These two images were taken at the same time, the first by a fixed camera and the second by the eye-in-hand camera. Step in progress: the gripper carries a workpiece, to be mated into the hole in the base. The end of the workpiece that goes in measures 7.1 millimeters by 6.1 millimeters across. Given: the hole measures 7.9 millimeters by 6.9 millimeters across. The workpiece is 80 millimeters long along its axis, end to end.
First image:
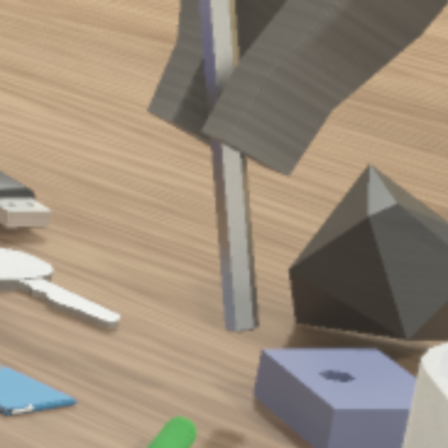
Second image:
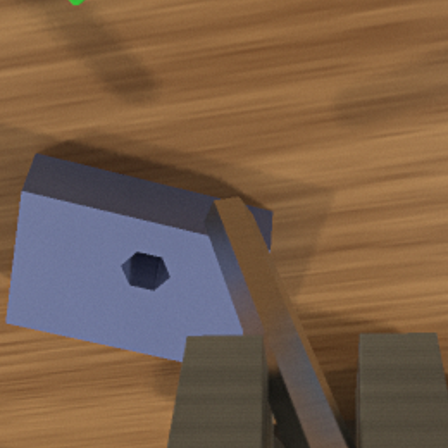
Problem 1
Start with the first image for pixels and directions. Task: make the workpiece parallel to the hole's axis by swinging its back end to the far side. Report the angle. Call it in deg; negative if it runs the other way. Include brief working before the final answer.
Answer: If it were straight, the workpiece would be seen about 74° from end-on
It's seen about 81° from end-on
Its back end leans 81 - 74 = 7° to the far side, so its tip points to the near side
So: -7
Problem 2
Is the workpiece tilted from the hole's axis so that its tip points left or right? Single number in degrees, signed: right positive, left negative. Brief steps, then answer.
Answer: Tip at [242, 329]
50 mm back along its center line: [224, 93]
If it were straight, that would be at [284, 97]
The difference has a component of 61.5 px left
At about 5.01 px/mm, that's 61.5 / 5.01 = 12.3 mm
Its back end leans asin(12.3 / 50) = 14° that way, so its tip points right
So: 14
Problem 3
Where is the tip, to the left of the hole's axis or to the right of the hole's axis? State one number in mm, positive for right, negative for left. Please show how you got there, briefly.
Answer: Tip at [242, 329], hole at [337, 376]
Gap along the axis ≈ 7.0 mm
Pushed straight in, it lands at [236, 361]
Its miss has a component of 101.5 px left
Scale that way ≈ 4.89 px/mm
Offset = 101.5 / 4.89 = 20.8 mm
So: -20.8
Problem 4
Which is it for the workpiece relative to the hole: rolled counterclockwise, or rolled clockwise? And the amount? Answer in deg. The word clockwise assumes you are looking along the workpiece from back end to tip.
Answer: Counterclockwise, 18 degrees
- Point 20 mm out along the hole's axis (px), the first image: [355, 285]
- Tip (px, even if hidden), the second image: [227, 216]
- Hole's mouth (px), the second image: [145, 271]
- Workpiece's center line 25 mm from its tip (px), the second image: [265, 311]
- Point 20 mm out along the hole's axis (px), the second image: [128, 356]
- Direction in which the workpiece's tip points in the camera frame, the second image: [-0.22, -0.60, 0.77]
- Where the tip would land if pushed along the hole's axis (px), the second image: [230, 188]
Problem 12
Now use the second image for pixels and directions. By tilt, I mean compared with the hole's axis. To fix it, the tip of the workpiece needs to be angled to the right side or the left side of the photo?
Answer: It needs to be angled to the right side.
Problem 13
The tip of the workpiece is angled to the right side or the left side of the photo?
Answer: It is angled to the left side.
